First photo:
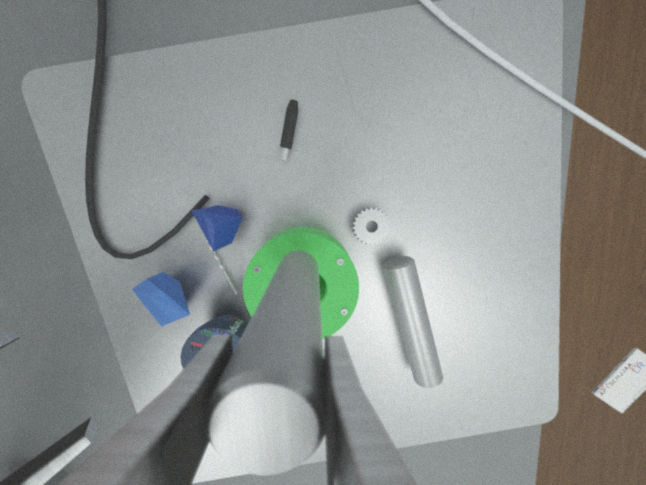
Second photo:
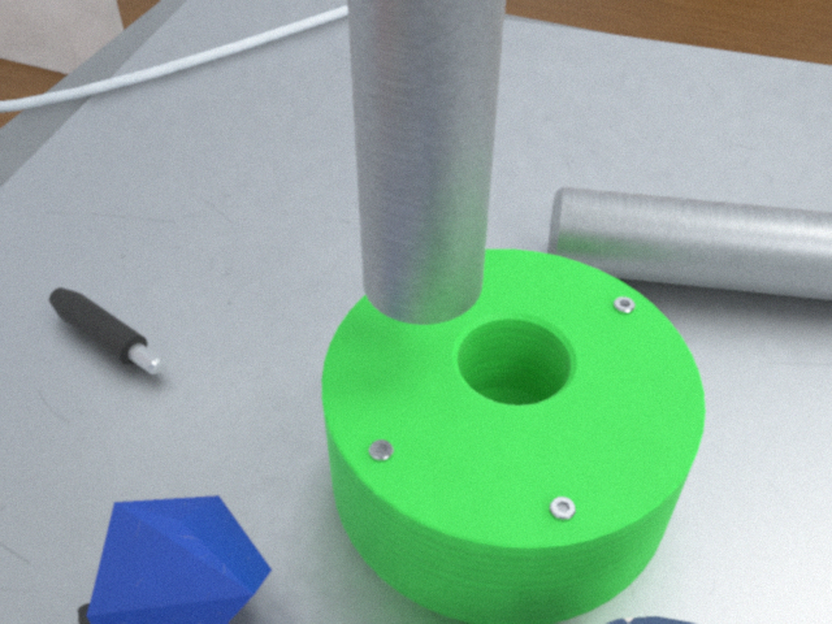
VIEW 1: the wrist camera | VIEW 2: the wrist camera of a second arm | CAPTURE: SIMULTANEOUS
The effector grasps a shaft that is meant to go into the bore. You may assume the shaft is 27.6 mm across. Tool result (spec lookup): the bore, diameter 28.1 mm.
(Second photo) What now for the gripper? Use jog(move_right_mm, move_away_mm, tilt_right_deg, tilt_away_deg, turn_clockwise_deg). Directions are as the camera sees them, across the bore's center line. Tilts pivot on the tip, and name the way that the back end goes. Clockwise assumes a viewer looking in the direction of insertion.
jog(22.9, -1.8, 0, 0, 0)
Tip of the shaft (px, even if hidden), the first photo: (298, 269)
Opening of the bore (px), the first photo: (308, 288)
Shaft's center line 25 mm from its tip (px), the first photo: (296, 281)
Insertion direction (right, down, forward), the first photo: [-0.03, -0.19, 0.98]
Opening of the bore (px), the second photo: (514, 356)
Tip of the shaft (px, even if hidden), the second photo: (422, 287)
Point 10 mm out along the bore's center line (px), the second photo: (517, 329)
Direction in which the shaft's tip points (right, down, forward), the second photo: [0.00, 0.69, 0.72]
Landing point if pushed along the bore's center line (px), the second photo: (422, 344)
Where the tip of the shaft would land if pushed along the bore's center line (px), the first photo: (300, 261)
